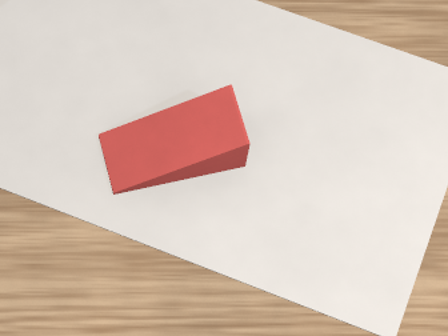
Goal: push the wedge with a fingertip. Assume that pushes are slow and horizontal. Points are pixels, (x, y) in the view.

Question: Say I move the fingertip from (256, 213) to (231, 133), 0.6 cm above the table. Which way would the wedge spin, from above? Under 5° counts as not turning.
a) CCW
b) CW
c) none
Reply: a
